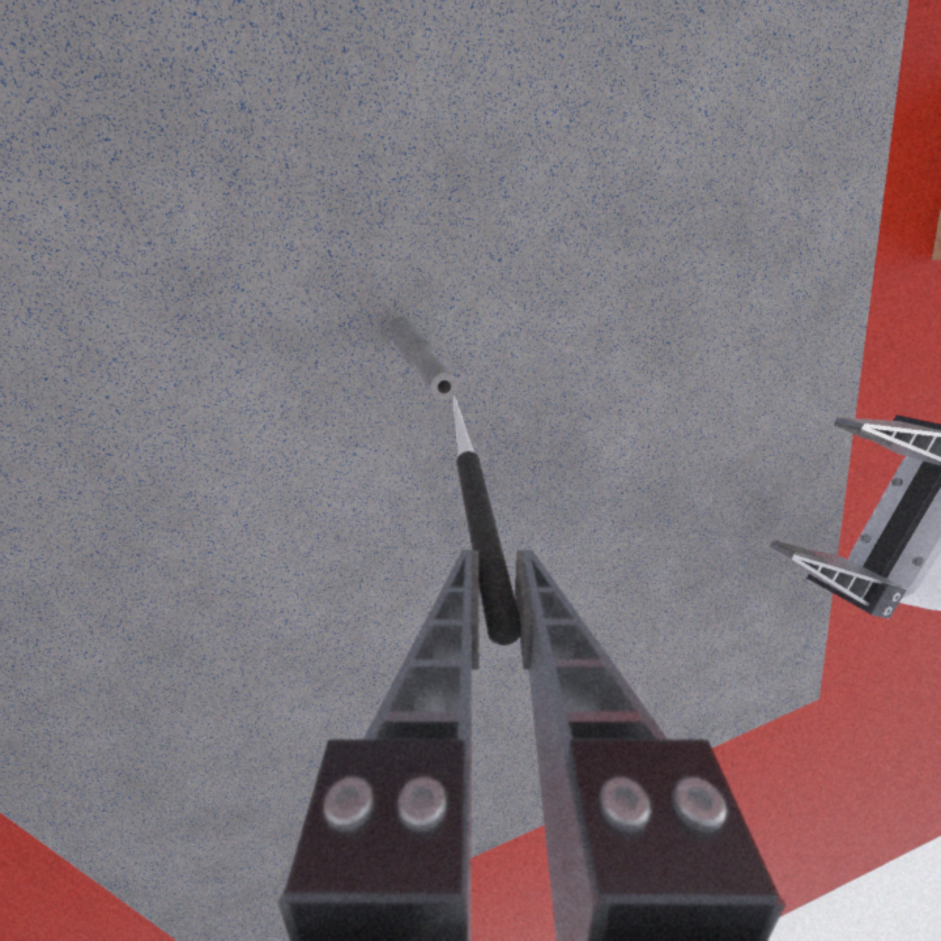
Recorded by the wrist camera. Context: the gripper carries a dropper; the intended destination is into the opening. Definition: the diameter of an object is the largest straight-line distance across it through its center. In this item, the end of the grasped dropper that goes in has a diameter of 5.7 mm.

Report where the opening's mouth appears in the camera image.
(444, 386)
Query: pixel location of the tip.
(453, 397)
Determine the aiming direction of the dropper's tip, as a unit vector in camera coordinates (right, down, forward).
[-0.12, -0.55, 0.83]
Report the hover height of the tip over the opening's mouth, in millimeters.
19.2
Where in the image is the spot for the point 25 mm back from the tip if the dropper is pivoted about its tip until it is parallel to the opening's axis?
(469, 417)
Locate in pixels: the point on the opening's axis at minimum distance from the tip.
(454, 400)
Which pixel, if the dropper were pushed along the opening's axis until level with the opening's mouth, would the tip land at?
(443, 384)
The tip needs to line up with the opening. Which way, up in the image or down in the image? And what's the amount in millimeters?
1.3 mm down
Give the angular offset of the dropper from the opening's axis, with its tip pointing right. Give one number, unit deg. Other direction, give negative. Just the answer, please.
8
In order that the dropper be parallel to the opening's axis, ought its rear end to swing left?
No
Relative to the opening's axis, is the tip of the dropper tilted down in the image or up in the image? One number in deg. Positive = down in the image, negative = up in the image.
-8
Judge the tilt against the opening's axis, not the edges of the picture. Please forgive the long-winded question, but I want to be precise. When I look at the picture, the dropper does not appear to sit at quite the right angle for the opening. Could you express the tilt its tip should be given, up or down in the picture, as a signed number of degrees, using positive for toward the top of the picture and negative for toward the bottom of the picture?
-8°
